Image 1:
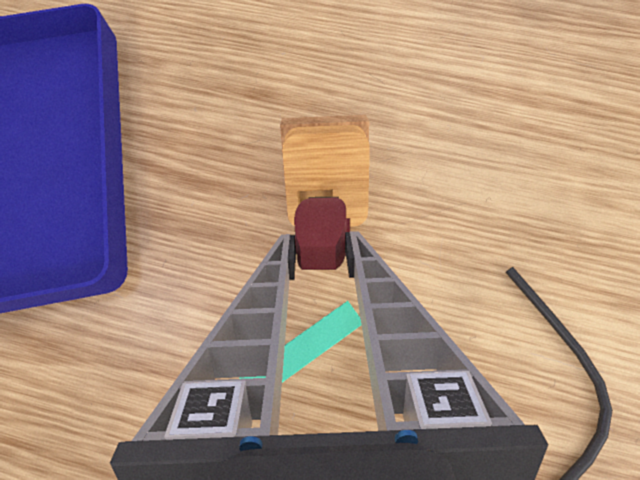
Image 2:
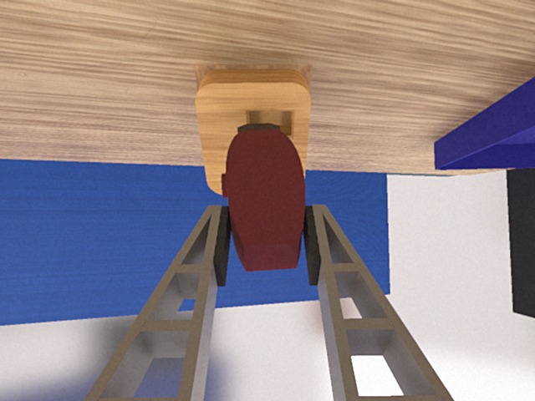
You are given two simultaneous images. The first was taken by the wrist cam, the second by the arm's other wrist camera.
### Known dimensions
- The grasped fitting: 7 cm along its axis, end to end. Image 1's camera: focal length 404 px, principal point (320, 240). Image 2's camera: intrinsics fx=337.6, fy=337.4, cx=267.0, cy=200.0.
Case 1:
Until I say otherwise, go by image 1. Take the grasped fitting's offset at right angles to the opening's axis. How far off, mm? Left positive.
-5.4 mm

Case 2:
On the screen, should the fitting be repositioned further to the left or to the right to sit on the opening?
It should be repositioned further to the left.

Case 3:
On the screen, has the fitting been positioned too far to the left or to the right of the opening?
It has been positioned too far to the right.

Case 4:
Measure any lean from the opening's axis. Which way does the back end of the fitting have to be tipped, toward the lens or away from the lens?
Away from the lens

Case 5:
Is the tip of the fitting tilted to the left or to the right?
The tip is tilted to the right.
